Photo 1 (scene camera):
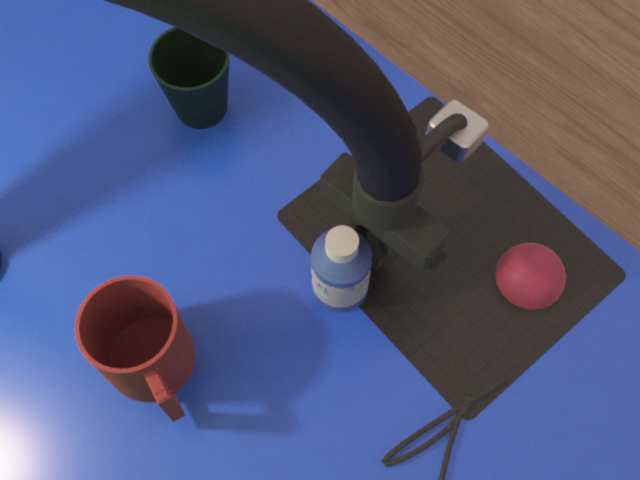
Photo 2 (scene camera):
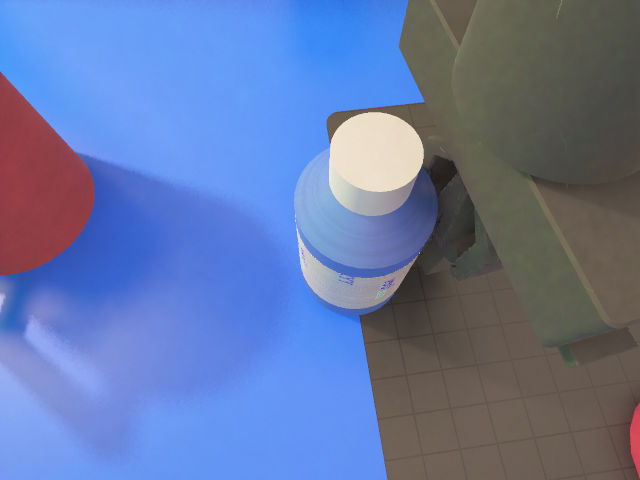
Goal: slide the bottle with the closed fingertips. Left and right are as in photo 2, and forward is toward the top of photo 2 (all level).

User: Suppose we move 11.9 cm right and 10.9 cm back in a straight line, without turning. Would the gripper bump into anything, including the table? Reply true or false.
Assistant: true
